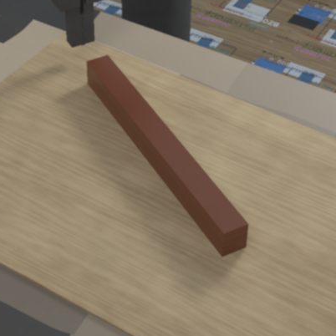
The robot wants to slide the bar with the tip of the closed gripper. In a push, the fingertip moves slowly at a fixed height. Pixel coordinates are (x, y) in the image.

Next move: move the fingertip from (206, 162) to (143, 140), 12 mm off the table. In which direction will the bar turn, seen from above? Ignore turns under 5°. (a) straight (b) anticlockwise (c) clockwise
a
